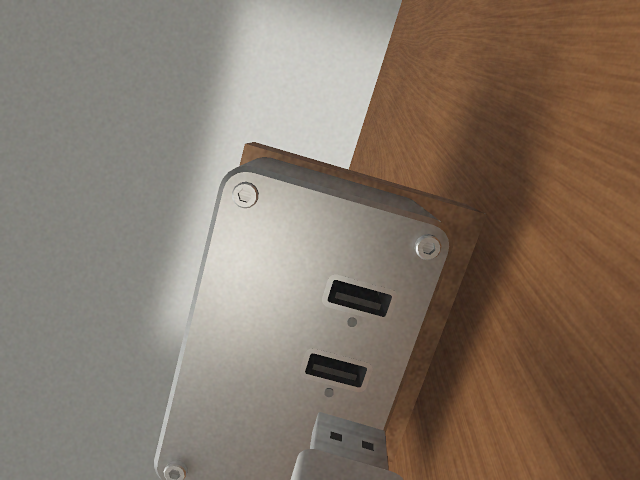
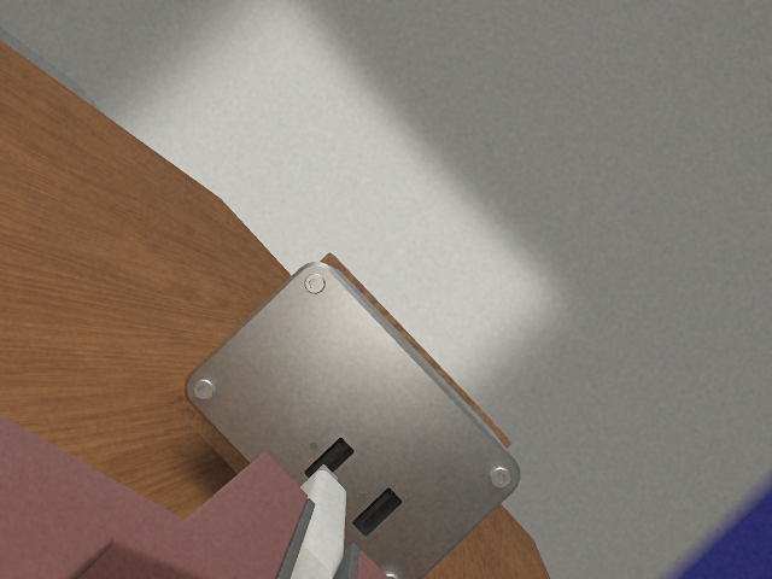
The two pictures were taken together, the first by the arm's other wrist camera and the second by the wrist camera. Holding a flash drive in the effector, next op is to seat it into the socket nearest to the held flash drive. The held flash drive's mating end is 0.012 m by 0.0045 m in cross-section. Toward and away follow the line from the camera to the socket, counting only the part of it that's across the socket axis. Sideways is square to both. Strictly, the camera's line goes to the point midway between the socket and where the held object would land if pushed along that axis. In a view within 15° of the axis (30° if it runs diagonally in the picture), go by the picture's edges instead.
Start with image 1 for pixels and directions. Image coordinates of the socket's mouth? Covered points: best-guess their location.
(336, 370)
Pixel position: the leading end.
(348, 431)
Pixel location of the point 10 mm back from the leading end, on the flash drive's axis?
(347, 471)
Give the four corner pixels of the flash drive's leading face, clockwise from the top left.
(318, 410), (385, 430), (378, 452), (311, 432)
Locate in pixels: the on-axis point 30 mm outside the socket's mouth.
(342, 471)
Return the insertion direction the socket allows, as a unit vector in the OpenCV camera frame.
[0.00, -0.24, 0.97]
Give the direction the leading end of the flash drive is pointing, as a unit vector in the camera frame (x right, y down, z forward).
[0.07, -0.21, 0.97]
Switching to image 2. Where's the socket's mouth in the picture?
(329, 461)
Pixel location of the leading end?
(310, 491)
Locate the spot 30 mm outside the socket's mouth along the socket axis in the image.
(312, 509)
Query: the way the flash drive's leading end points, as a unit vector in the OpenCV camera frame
[-0.06, 0.05, 1.00]
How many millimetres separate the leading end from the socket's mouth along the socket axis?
18.6 mm
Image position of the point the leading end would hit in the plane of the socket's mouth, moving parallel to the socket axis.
(321, 464)
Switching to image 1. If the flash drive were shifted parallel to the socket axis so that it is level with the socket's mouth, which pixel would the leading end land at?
(343, 376)
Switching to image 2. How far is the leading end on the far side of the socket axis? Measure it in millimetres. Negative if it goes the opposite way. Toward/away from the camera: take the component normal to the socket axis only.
1.3
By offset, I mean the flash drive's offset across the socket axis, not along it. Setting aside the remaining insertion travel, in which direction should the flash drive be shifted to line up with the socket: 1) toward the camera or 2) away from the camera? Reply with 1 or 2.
1
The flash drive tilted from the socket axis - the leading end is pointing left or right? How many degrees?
left, 2°
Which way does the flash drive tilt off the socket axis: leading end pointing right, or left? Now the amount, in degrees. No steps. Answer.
left, 2°
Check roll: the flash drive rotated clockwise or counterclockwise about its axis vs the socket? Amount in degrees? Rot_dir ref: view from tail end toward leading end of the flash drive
counterclockwise, 1°
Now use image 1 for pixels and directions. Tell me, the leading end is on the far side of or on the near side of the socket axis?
far side
